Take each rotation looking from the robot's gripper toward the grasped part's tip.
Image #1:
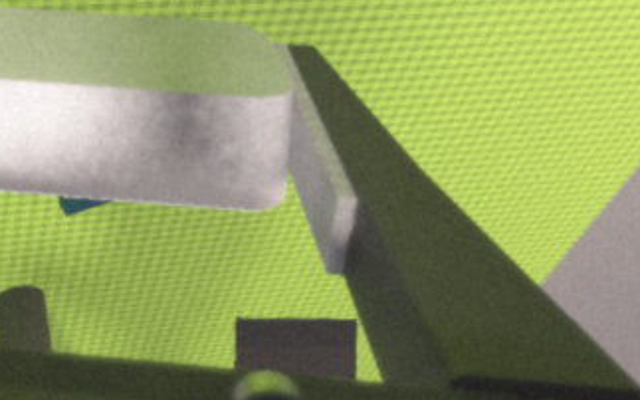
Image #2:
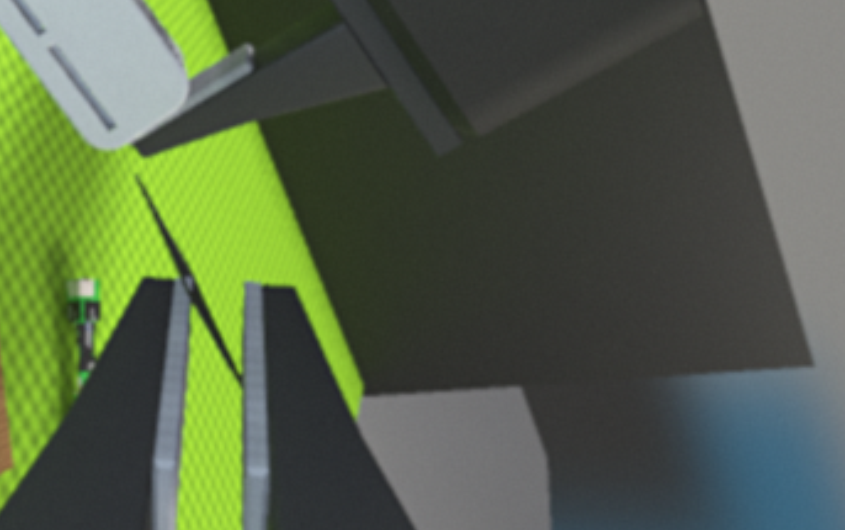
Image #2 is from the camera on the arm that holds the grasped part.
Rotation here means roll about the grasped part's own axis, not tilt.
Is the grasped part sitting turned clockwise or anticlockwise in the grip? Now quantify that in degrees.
30.5° anticlockwise

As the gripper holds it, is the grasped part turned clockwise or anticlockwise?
Anticlockwise

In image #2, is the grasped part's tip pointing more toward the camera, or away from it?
Away
